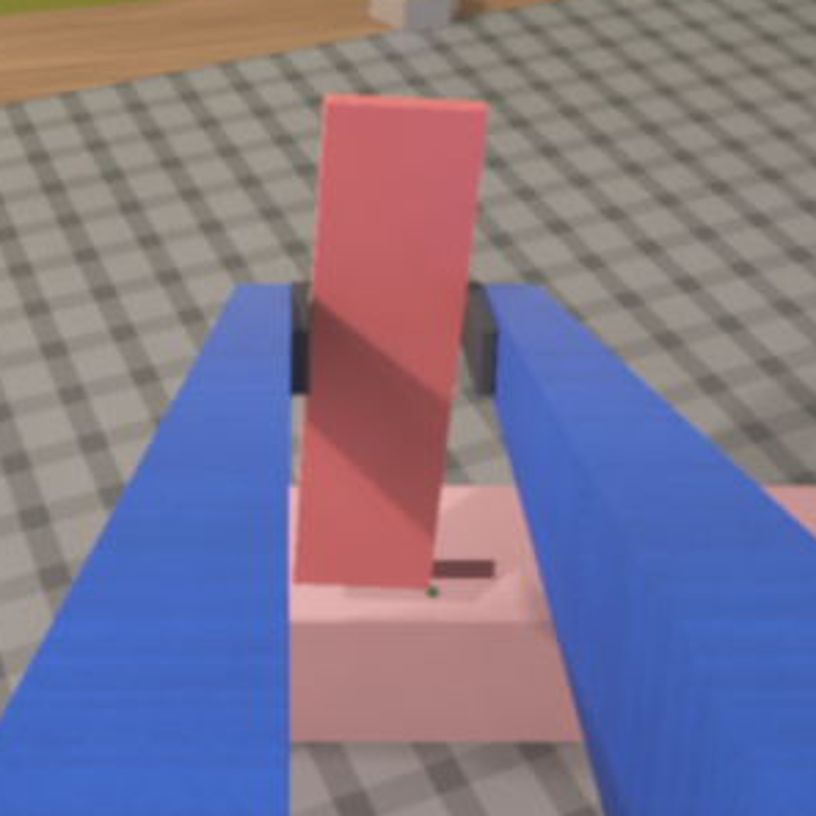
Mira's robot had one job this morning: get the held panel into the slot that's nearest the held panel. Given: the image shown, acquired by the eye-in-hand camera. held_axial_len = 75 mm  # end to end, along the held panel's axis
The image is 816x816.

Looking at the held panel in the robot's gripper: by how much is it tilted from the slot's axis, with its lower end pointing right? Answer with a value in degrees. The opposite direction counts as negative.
-2
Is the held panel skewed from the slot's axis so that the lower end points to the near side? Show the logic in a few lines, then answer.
If it were straight, the held panel would be seen about 41° from end-on
It's seen about 52° from end-on
Its tail end leans 52 - 41 = 11° to the far side, so its lower end points to the near side
=> Yes
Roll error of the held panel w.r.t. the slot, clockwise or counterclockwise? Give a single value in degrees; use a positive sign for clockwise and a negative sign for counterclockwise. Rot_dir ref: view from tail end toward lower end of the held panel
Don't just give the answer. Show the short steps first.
Across its lower end, its midline runs from [292, 578] to [428, 584]
Matched to the slot, that would run from [292, 578] to [428, 584]
So it's rolled about 0°
=> 0
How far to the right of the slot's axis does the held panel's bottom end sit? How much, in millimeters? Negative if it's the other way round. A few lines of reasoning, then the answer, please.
Lower end at [360, 581], slot at [429, 568]
Gap along the axis ≈ 9.2 mm
Pushed straight in, it lands at [358, 621]
Its miss has a component of 67.2 px left
Scale that way ≈ 6.45 px/mm
Offset = 67.2 / 6.45 = 10.4 mm
=> -10.4
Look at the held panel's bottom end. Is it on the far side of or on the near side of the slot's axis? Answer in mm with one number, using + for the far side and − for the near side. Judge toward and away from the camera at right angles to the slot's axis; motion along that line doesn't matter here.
-11.8
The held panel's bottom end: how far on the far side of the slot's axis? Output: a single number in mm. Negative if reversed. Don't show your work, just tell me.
-11.8
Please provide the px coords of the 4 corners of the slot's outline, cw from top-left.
[362, 559], [495, 559], [498, 578], [363, 578]
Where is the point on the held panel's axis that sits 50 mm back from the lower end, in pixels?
[389, 279]
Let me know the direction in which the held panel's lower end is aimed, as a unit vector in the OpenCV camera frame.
[-0.05, 0.90, 0.44]
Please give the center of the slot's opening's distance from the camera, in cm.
22.8 cm
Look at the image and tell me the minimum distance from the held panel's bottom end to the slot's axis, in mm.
15.7 mm
